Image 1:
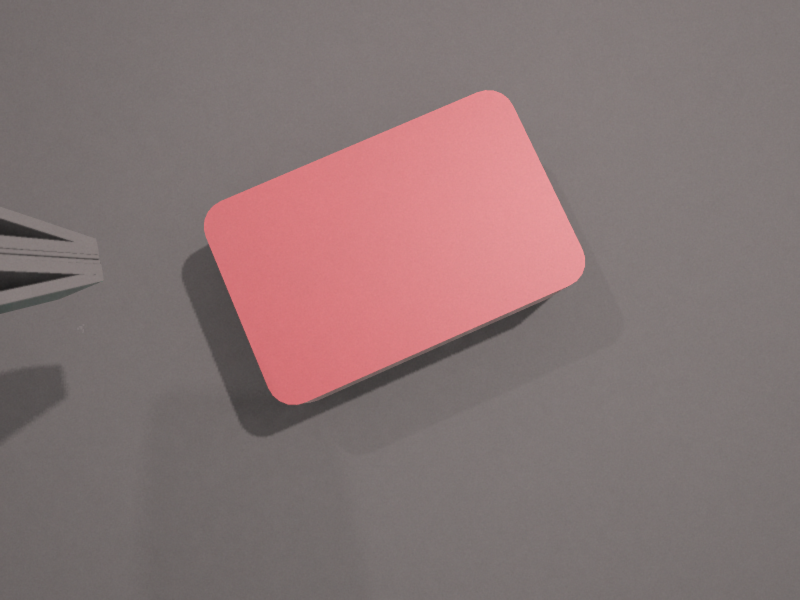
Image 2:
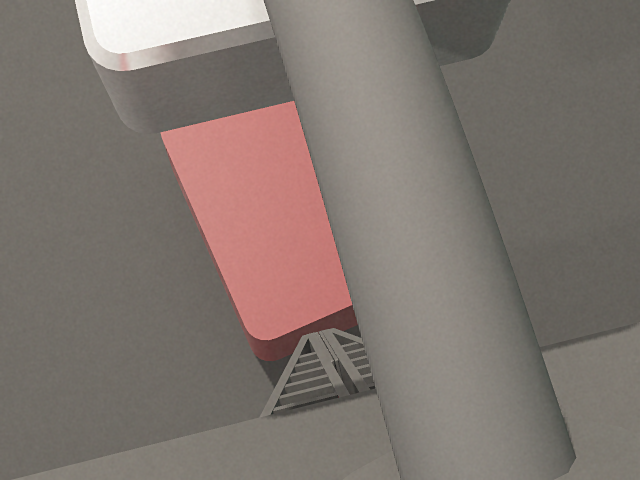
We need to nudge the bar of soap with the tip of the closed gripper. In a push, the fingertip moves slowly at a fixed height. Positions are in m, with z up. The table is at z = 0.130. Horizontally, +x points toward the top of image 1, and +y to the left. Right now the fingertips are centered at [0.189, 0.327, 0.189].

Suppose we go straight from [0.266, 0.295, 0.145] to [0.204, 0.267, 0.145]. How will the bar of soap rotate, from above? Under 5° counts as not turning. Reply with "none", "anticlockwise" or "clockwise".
none
